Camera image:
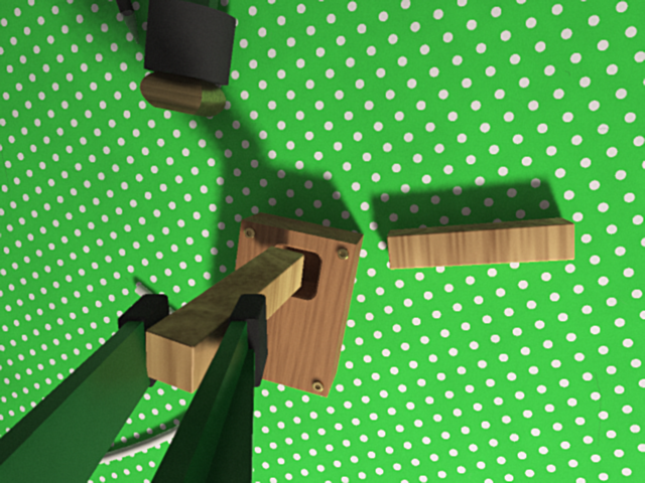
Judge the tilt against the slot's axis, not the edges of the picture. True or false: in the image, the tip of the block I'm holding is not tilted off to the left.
True

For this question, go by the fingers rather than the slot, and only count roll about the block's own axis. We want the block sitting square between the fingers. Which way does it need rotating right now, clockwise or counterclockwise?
It needs rotating counterclockwise, by 7°.

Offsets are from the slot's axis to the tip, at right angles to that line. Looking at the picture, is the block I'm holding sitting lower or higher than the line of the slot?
higher

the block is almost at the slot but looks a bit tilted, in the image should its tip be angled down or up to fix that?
its tip should be angled down.

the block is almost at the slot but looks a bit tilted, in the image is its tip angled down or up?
its tip is angled up.
